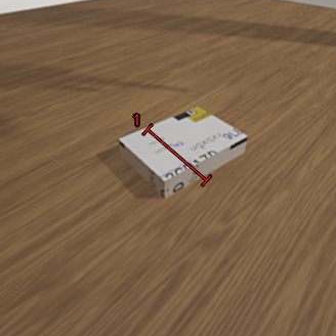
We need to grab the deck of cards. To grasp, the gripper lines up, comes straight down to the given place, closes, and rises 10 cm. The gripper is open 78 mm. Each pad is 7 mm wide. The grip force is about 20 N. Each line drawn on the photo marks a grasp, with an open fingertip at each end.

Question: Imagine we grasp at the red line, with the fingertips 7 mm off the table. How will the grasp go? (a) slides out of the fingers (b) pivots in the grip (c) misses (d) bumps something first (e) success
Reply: e
